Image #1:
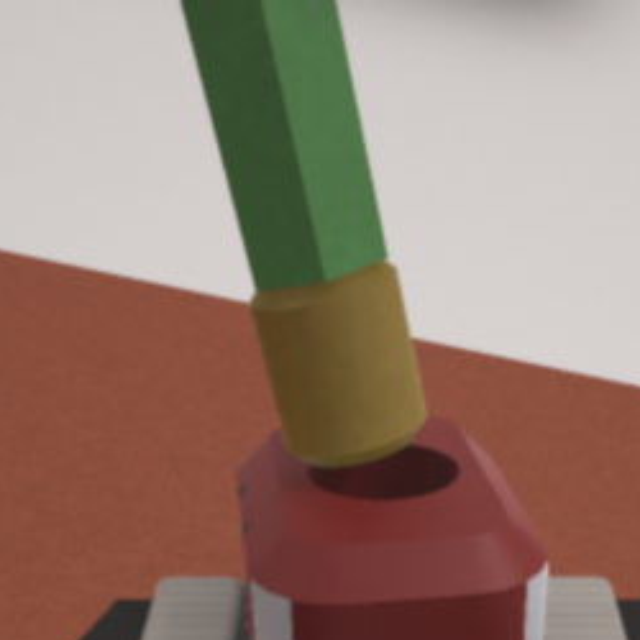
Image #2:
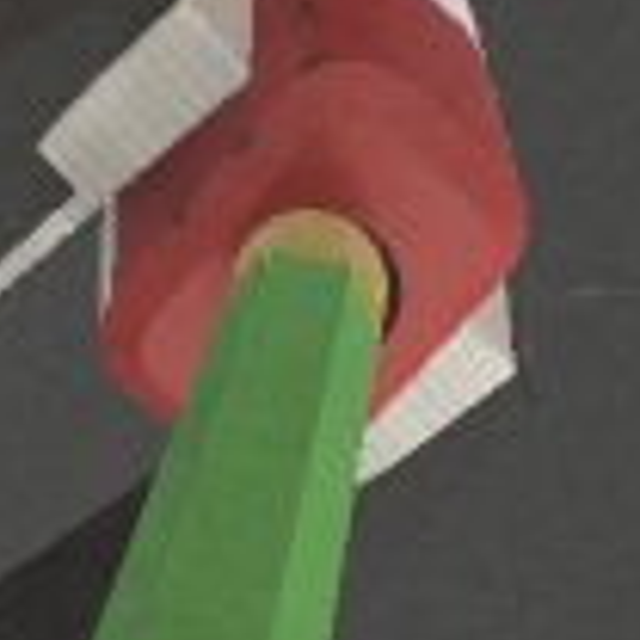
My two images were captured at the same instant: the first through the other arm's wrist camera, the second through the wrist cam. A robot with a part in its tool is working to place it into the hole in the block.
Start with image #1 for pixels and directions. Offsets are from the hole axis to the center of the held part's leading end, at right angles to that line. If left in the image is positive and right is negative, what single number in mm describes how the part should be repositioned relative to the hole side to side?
-1 mm
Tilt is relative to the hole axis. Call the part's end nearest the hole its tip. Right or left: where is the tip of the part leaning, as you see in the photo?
right
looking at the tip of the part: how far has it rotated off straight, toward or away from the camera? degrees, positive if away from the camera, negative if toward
-2°
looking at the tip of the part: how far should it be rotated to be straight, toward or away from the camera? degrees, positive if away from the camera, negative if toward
+2°
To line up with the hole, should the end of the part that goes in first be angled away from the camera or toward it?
away
